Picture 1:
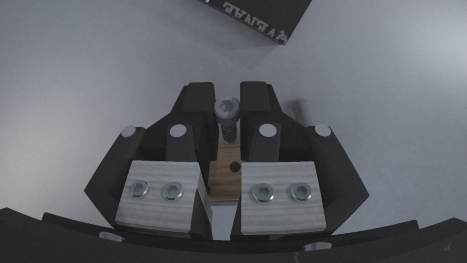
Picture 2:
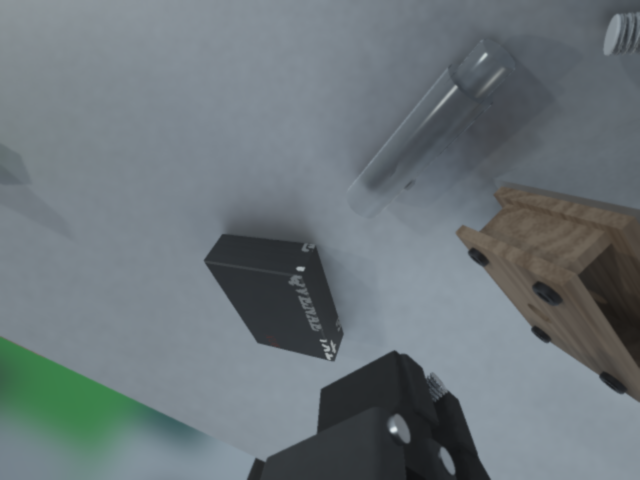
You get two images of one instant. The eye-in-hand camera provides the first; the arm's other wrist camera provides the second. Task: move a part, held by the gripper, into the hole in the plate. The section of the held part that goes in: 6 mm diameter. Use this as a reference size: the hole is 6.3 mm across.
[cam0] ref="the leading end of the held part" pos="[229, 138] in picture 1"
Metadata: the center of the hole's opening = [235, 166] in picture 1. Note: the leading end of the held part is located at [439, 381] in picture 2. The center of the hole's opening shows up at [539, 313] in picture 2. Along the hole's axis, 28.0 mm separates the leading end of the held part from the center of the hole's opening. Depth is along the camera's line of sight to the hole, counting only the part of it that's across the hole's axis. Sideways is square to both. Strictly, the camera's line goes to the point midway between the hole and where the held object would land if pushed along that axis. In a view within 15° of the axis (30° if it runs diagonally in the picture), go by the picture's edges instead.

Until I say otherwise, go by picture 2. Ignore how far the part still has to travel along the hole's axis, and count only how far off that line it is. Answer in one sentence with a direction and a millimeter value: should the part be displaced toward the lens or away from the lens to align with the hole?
It should be displaced 5 mm toward the lens.

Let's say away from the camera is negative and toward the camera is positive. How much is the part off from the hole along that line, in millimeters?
-5 mm

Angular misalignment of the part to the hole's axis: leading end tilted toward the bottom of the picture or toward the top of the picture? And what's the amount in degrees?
6 deg down

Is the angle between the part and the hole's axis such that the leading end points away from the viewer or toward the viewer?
Toward

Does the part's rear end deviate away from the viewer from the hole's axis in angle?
Yes
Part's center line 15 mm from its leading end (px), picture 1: [228, 119]
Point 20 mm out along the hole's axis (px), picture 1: [233, 156]
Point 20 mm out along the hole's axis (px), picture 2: [476, 373]
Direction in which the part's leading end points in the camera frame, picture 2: [0.73, -0.66, -0.16]
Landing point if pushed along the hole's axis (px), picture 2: [521, 303]
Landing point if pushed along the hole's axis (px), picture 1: [232, 155]
